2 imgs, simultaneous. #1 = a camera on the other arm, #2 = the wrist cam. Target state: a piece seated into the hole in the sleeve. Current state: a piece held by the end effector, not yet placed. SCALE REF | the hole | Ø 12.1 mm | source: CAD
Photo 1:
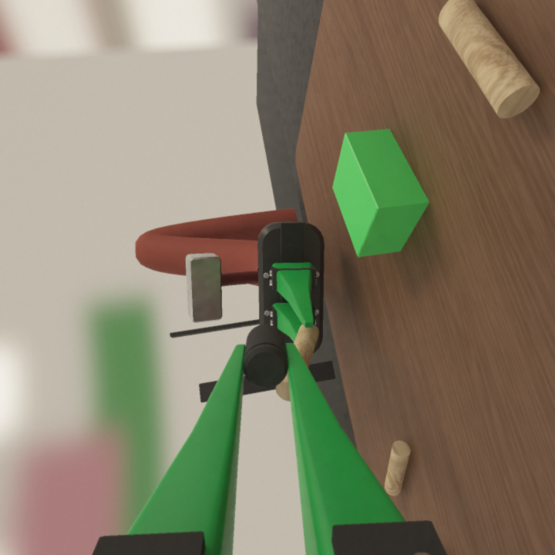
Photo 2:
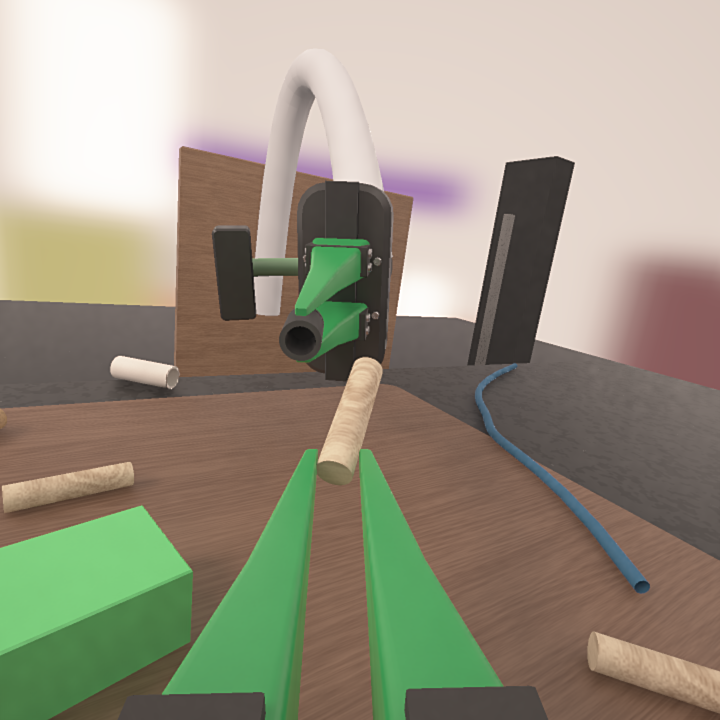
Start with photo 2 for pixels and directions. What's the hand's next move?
Swing the piece's tail end 14 degrees right and 20 degrees to the near side, pivoting on its tip. Move the piece 27.0 mm left and 9.1 mm to the near side. Then guide it straight in.
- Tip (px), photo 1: (287, 391)
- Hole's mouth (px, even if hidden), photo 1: (265, 342)
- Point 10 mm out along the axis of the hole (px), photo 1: (265, 334)
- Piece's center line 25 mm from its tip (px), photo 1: (299, 358)
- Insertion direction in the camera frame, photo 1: [0.04, 0.19, -0.98]
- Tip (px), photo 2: (367, 369)
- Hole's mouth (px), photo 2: (300, 341)
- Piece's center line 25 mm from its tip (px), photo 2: (353, 414)
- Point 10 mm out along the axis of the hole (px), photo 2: (298, 349)
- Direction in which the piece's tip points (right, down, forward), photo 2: [0.22, -0.61, 0.76]
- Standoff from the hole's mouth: 3.9 mm
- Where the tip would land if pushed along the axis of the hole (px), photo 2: (367, 365)
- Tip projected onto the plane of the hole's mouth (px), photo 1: (288, 396)
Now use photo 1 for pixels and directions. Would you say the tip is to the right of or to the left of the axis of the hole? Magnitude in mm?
8.2 mm right
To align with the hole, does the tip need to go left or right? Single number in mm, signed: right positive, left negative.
-8.2
